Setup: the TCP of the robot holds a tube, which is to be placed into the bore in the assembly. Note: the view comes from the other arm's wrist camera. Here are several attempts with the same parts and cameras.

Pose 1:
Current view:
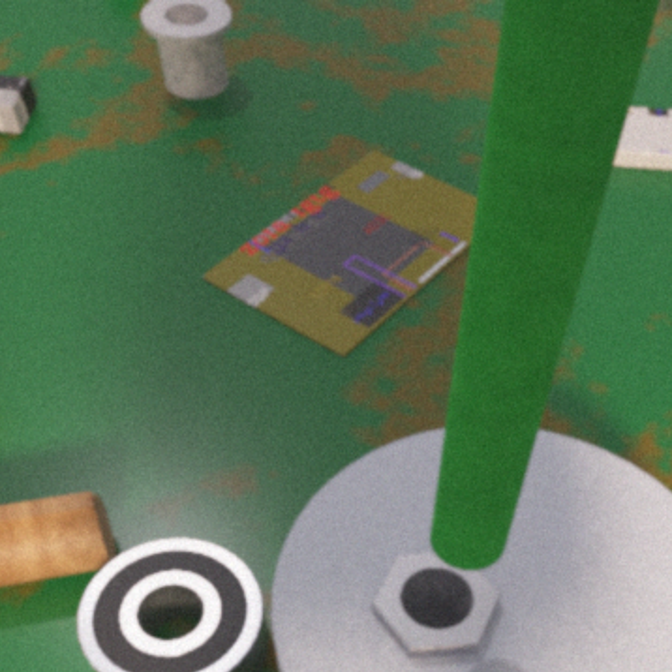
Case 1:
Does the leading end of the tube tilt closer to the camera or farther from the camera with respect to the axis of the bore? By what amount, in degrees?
0.0°
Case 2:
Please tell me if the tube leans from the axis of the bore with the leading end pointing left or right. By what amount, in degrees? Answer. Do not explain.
0.0°
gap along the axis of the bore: 19 mm

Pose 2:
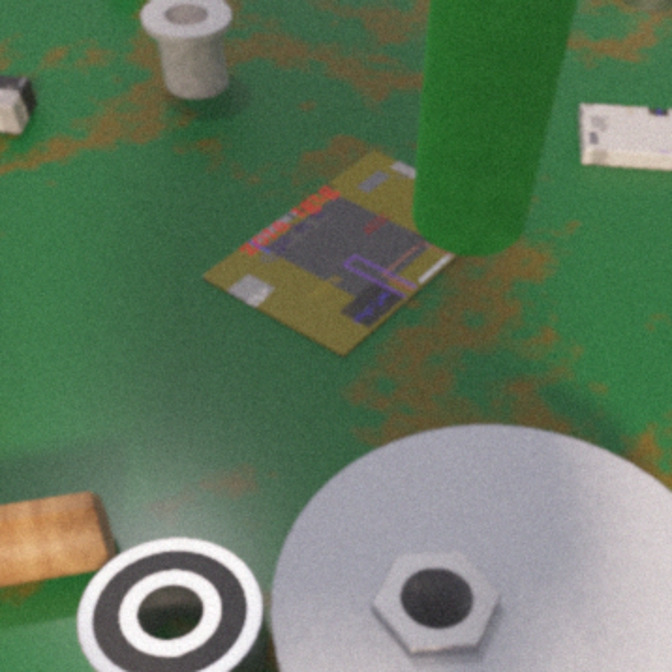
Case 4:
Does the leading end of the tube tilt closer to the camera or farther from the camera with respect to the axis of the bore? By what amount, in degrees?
5.3° farther
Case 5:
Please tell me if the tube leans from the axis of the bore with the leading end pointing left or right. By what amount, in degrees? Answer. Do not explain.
1.4° left
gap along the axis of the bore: 69 mm

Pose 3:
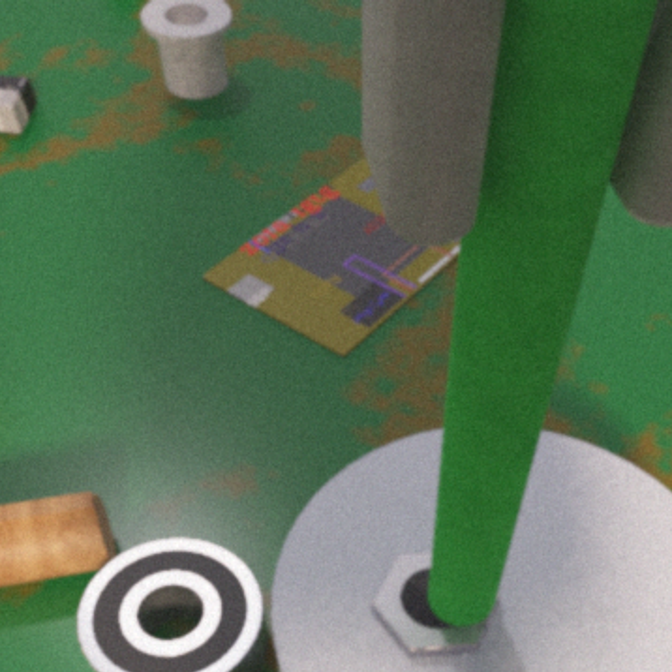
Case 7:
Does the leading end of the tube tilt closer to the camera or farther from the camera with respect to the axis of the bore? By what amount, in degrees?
7.0° farther
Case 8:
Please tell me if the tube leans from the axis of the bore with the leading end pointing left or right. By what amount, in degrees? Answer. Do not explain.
1.3° right
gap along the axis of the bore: 1 mm

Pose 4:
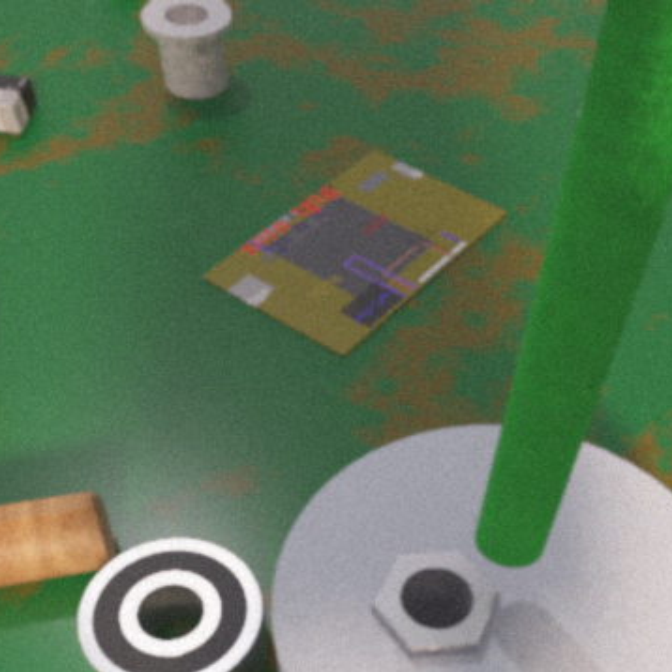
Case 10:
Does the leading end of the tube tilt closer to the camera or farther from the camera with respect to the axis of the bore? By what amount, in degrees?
6.7° closer
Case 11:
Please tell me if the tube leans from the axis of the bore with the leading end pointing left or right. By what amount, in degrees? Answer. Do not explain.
1.1° left
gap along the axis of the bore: 11 mm

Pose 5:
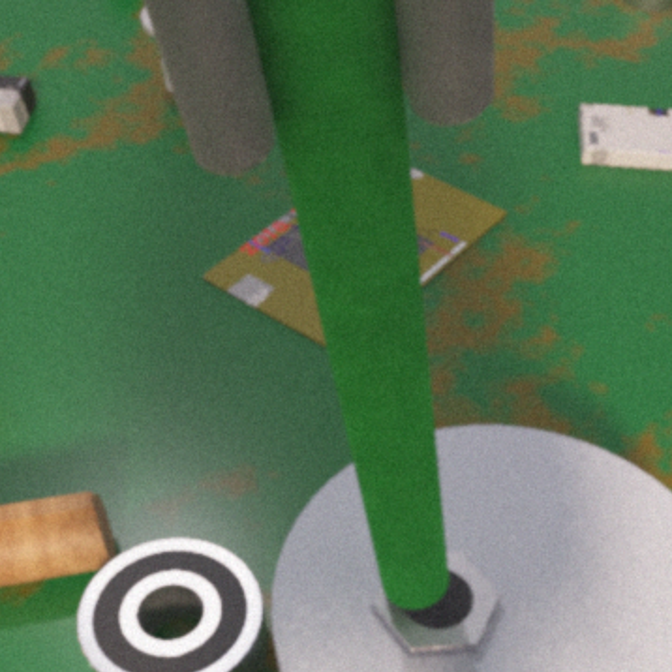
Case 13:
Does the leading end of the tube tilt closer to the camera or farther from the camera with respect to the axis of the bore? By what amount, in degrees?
2.1° farther
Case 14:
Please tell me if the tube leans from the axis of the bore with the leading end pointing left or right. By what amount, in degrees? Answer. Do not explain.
9.0° right
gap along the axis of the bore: 2 mm

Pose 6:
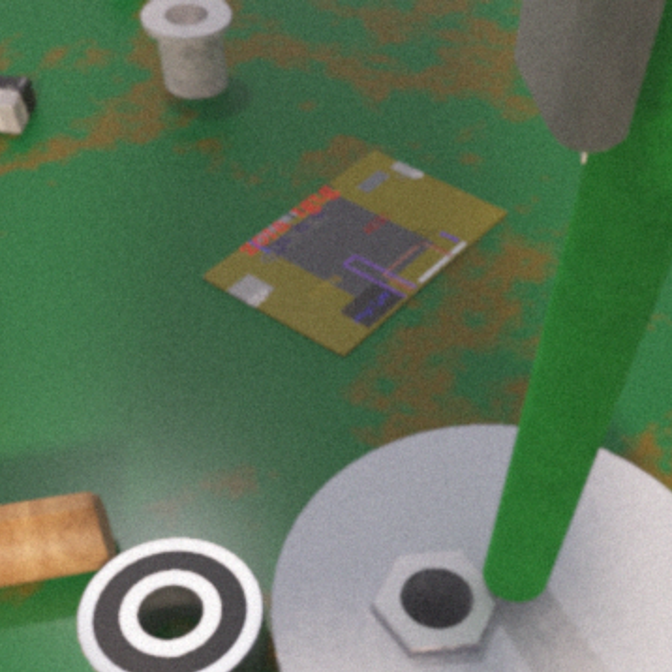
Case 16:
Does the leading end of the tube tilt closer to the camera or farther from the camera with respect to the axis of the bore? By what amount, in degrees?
0.0°
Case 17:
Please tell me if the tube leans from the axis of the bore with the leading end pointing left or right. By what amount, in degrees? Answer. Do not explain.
0.0°
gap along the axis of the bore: 1 mm

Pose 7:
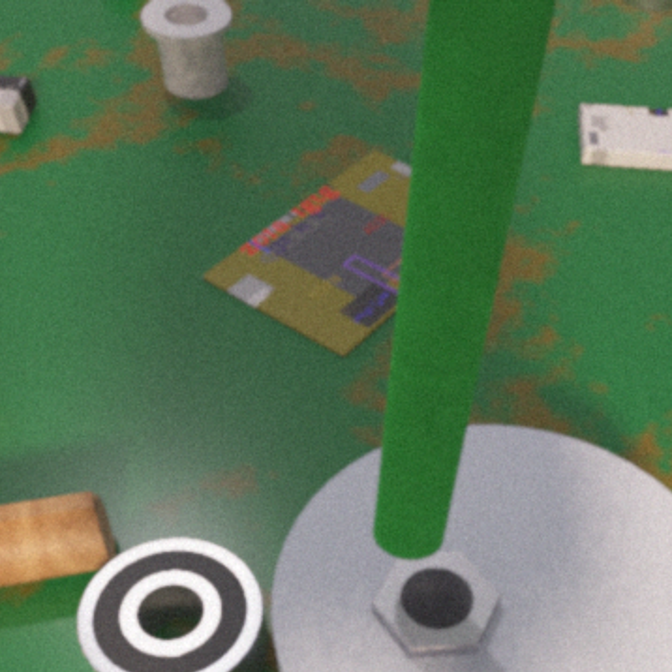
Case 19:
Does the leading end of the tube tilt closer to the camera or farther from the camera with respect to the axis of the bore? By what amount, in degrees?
8.0° closer
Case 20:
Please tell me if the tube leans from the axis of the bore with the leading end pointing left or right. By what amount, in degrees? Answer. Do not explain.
2.0° left
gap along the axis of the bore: 12 mm

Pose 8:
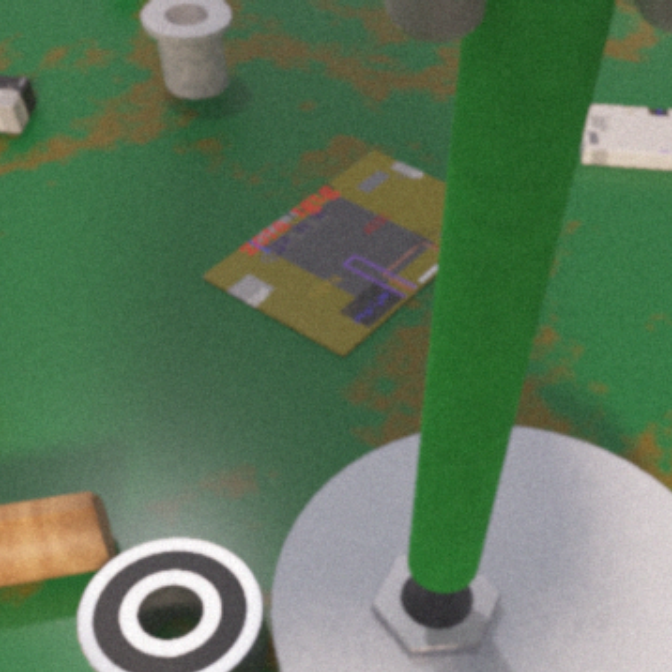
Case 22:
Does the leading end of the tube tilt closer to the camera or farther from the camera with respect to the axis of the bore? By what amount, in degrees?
0.0°
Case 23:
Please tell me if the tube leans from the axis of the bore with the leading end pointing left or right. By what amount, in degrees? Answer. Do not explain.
0.0°
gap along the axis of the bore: 11 mm
